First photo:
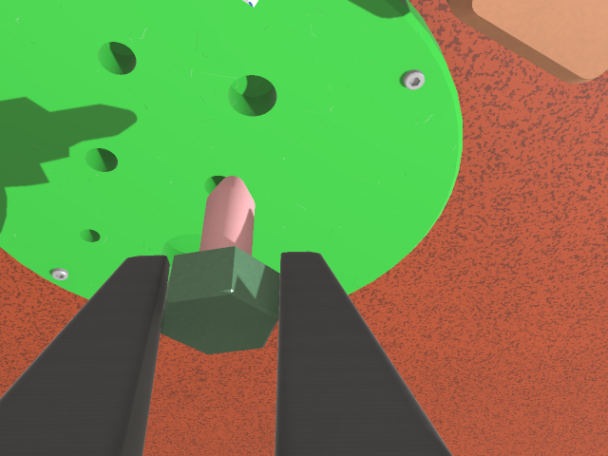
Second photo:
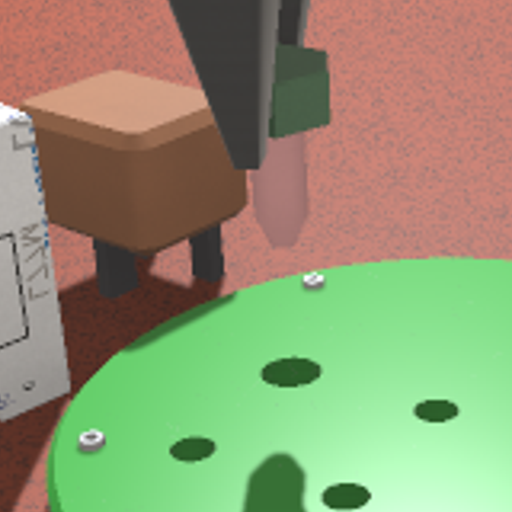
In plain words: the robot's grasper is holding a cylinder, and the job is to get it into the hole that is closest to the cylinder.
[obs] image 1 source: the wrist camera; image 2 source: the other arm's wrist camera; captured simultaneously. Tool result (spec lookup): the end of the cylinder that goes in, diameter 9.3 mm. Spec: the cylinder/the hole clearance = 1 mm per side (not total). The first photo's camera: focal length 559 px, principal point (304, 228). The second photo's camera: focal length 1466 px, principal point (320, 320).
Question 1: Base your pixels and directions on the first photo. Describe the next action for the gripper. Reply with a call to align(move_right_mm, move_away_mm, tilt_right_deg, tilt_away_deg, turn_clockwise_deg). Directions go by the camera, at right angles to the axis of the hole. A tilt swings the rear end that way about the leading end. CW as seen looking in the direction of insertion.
align(3.9, -1.5, 3, -1, 0)
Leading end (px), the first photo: (232, 183)
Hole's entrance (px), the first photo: (252, 96)
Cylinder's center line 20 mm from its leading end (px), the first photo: (224, 264)
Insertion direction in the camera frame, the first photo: [-0.06, -0.74, 0.66]
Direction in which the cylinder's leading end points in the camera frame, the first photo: [-0.01, -0.76, 0.65]
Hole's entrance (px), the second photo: (291, 372)
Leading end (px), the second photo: (283, 242)
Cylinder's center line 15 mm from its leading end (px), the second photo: (278, 162)
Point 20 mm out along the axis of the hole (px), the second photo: (284, 273)
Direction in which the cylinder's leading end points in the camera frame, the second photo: [0.04, 0.87, 0.50]
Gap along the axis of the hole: 28 mm
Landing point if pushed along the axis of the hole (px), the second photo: (292, 383)
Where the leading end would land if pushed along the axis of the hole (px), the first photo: (235, 101)
